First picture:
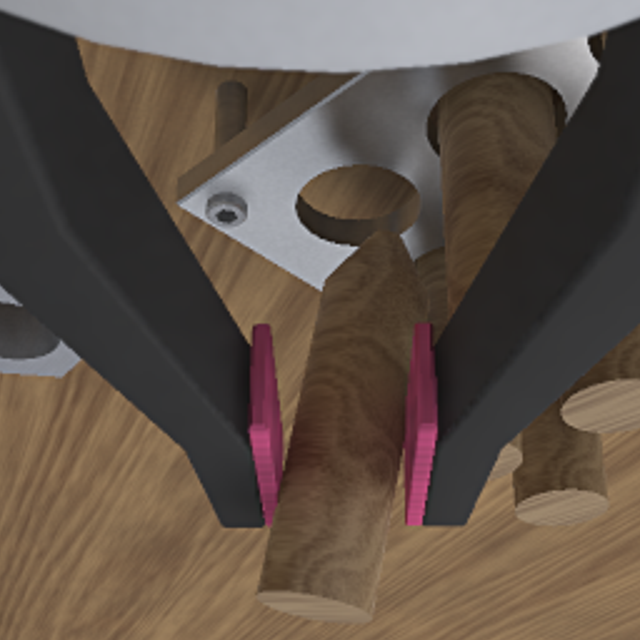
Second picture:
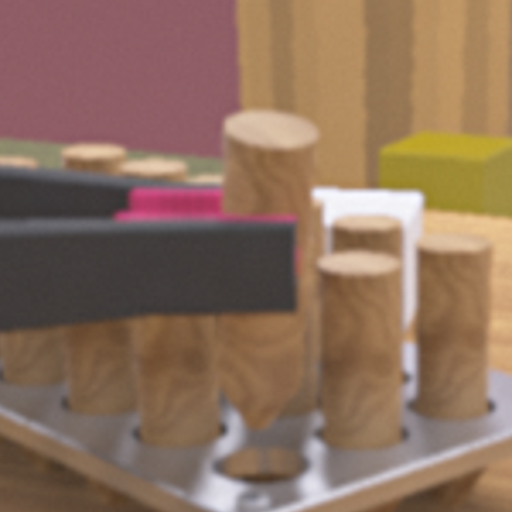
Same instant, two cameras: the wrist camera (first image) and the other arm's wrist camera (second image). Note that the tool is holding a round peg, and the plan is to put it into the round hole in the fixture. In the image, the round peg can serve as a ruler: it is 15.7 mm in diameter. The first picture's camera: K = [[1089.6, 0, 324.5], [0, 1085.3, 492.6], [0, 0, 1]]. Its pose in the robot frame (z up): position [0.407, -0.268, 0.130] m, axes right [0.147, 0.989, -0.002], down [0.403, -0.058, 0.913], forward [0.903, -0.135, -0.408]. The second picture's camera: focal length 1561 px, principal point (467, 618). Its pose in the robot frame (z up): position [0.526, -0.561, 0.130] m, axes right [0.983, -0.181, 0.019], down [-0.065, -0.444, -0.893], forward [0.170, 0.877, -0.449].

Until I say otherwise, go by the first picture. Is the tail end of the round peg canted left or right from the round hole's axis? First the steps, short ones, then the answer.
Tip at (387, 239)
50 mm back along its center line: (323, 559)
If it were straight, that would be at (396, 554)
The difference has a component of 73.2 px left
At about 7.6 px/mm, that's 73.2 / 7.6 = 9.6 mm
Its tail end leans asin(9.6 / 50) = 11° that way, so its tip points right
So: Left
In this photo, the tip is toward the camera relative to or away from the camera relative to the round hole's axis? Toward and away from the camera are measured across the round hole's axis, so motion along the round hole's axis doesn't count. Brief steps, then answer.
The first picture: tip at (387, 239), round hole at (358, 207)
The second picture: tip at (256, 423), round hole at (261, 465)
Let g be the gap along the axis, d the offset away from the first picture's camera, and s the offset to the right in the first picture
s ≈ 4.3 mm
In the first picture it looks 4.7 mm out along the axis: 0.78 g + 0.63 d - 0.01 s = 4.7
In the second picture it looks -0.8 mm across the axis (right is positive): 1.0 d + 0.04 s = -0.8
Solving: g = 6.9 mm, d = -1.0 mm
So: Toward
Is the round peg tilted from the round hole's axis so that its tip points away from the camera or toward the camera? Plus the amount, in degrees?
Toward, 5 degrees
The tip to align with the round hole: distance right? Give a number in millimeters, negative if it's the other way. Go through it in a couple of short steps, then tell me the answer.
Tip at (387, 239), round hole at (358, 207)
Gap along the axis ≈ 6.8 mm
Pushed straight in, it lands at (386, 202)
Its miss has a component of 28.4 px right
Scale that way ≈ 6.63 px/mm
Offset = 28.4 / 6.63 = 4.3 mm
So: -4.3
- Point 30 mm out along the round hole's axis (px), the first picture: (360, 379)
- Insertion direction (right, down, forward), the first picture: [0.00, -0.91, 0.41]
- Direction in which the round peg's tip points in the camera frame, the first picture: [0.19, -0.93, 0.30]
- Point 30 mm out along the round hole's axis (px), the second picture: (255, 308)
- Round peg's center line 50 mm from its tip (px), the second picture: (269, 168)
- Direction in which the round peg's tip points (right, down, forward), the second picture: [-0.13, 0.79, 0.60]
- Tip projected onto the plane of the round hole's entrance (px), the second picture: (257, 457)
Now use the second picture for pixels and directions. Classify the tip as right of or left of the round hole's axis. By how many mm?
Left, 0.7 mm
